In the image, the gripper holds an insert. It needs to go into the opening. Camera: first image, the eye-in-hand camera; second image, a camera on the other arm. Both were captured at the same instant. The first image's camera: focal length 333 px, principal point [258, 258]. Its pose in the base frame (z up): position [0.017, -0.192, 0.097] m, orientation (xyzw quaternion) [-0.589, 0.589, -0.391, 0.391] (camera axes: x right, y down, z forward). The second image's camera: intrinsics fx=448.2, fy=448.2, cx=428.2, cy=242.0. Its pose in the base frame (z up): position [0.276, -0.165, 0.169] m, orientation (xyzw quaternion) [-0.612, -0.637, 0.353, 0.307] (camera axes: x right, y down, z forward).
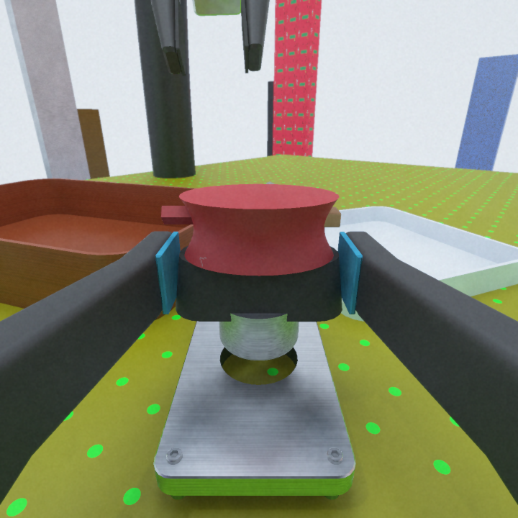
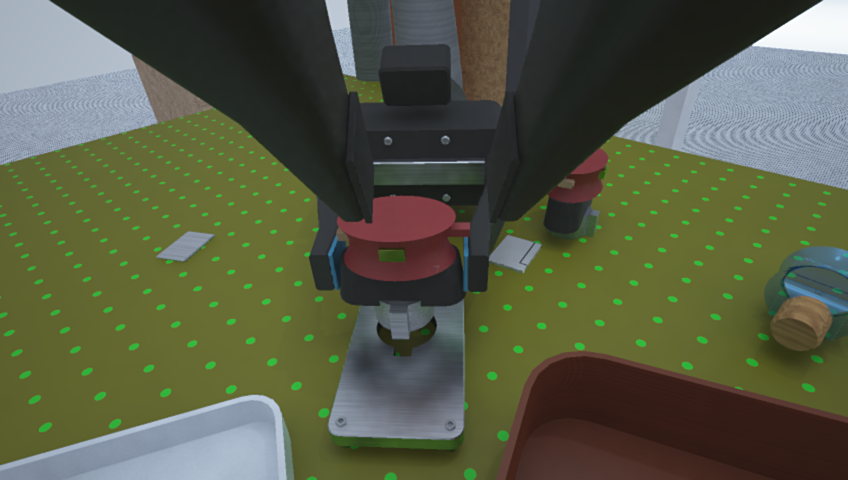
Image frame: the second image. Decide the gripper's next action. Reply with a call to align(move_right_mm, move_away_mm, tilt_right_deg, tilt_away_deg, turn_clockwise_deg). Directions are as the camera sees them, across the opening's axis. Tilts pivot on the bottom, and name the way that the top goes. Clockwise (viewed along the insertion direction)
align(0.0, -0.1, 0, 0, 0)

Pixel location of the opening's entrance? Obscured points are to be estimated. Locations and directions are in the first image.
[258, 356]

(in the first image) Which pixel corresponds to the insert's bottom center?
[258, 335]

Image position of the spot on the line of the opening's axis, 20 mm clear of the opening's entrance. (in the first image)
[258, 311]

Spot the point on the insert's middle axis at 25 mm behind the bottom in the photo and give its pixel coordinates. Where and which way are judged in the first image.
[259, 274]

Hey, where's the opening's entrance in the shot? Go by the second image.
[406, 325]

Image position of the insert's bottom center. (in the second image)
[405, 311]

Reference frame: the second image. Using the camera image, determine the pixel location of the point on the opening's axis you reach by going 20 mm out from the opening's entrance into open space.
[403, 294]

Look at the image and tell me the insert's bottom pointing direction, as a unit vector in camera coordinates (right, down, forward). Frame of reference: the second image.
[0.04, 0.83, 0.56]

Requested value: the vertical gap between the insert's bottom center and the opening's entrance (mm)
9.4

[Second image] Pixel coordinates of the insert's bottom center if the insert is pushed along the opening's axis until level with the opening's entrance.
[406, 325]

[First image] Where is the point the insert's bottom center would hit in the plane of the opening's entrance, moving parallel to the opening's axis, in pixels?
[258, 356]
